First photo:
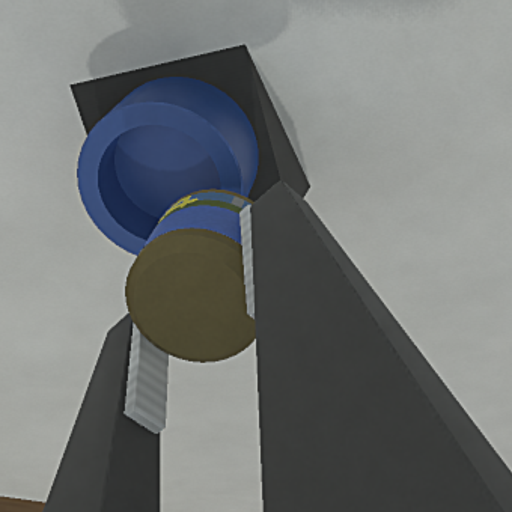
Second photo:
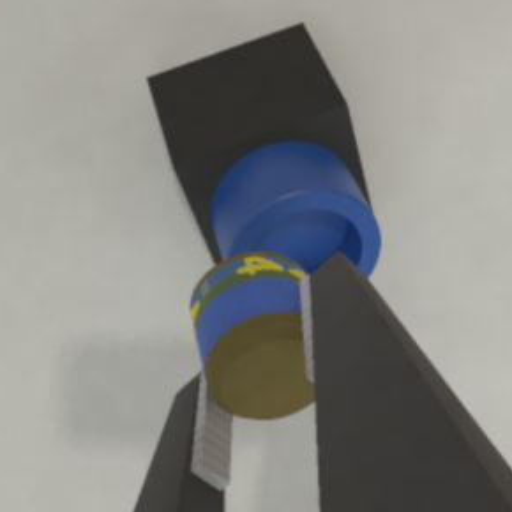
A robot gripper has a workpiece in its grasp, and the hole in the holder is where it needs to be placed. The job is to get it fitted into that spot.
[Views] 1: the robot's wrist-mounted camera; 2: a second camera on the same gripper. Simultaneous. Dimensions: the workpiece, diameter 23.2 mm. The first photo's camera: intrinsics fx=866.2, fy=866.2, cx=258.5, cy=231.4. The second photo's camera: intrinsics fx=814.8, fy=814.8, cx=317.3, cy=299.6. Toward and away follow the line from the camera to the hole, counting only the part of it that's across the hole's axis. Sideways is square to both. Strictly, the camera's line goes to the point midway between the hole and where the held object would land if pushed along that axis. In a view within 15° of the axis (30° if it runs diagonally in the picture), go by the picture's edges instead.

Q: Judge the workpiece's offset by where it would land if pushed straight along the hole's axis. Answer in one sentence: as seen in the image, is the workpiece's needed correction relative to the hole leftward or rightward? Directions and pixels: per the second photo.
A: Its needed correction is rightward.
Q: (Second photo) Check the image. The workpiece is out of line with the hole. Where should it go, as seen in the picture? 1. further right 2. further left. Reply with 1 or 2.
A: 1
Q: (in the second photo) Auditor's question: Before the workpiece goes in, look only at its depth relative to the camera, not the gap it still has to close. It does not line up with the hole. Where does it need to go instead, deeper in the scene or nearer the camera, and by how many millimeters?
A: Deeper in the scene, 8.8 mm
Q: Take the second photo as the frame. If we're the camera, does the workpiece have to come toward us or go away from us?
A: away from us
